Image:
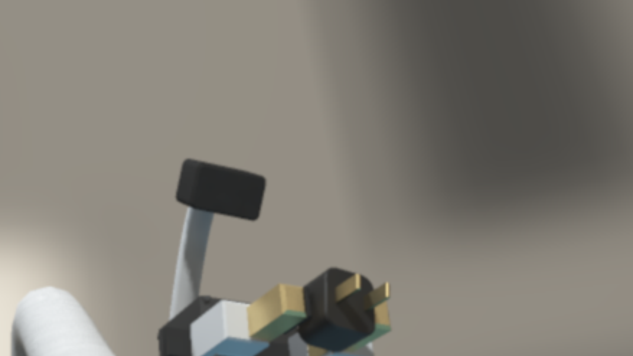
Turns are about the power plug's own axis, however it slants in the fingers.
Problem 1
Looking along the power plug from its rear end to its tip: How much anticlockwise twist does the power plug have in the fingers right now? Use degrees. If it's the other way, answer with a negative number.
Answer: 7

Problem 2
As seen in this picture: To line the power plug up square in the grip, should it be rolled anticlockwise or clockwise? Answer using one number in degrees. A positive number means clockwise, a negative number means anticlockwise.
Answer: -7
